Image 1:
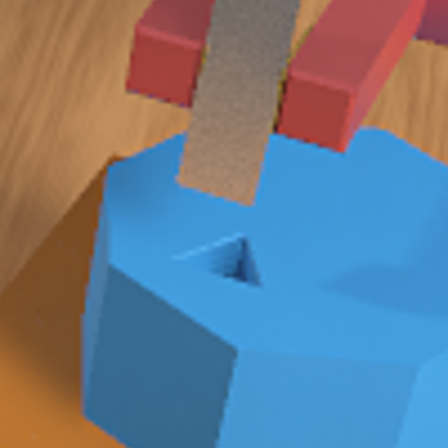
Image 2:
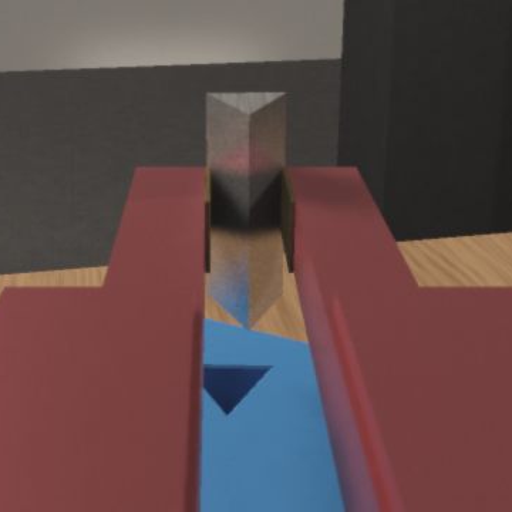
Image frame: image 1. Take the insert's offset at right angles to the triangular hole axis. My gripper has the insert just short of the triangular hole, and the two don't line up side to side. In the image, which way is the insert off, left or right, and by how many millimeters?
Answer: Left, 4 mm

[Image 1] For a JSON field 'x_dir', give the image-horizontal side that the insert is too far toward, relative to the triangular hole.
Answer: left

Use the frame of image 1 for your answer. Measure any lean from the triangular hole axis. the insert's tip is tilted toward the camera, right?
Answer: yes

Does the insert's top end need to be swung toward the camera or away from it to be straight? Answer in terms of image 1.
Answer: The top end needs to be swung toward the camera.

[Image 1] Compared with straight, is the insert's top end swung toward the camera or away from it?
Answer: The top end is swung away from the camera.
